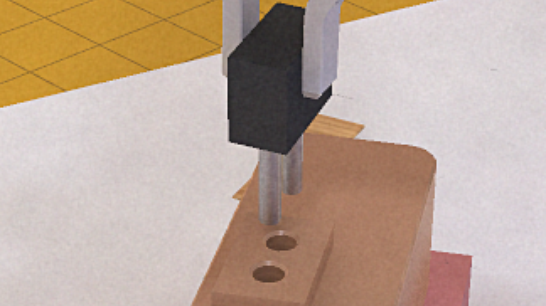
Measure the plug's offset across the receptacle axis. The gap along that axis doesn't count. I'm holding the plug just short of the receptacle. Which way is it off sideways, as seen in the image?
Right.
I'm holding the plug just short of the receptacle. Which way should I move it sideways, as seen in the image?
Left.
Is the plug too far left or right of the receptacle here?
right
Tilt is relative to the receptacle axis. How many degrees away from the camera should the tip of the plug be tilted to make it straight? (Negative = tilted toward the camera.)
-3.8°
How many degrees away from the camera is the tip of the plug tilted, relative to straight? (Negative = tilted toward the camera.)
3.8°
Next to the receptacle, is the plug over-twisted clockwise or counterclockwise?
clockwise
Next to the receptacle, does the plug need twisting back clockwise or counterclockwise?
counterclockwise
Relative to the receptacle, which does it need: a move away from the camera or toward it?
toward
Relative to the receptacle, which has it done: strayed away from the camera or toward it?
away
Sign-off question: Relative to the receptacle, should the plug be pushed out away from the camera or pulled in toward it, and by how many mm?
In toward the camera, 16 mm
